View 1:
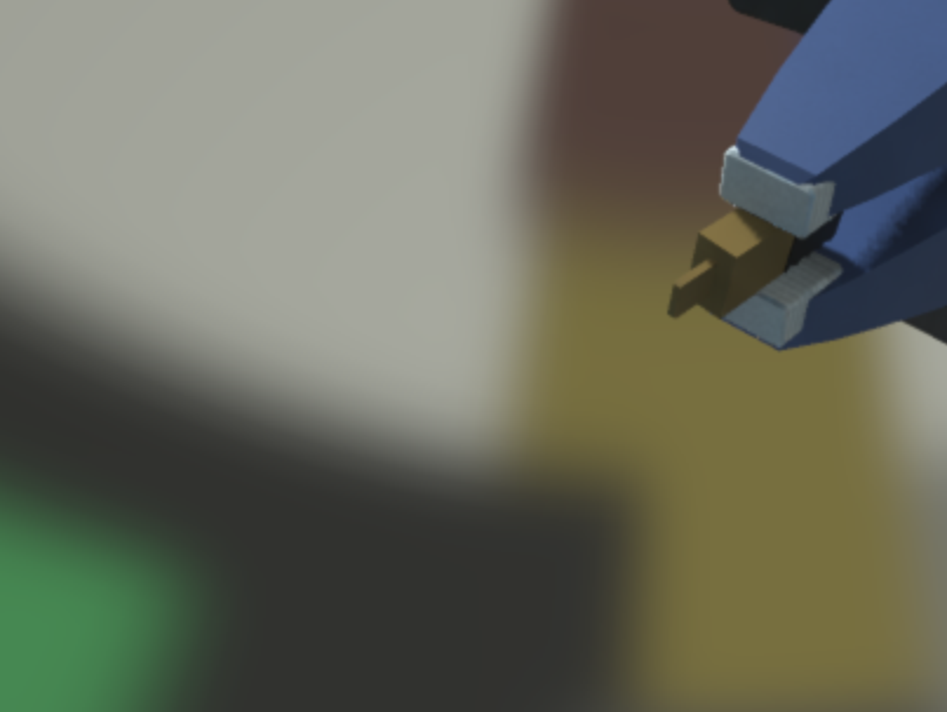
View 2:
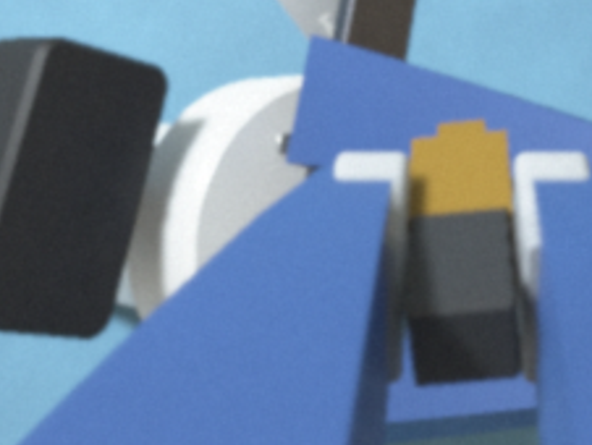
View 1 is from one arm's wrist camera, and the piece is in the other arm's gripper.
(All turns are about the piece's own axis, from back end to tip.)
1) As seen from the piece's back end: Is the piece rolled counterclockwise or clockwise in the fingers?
counterclockwise

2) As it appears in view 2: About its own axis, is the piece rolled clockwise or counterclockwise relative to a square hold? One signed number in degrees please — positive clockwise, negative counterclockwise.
-5.8
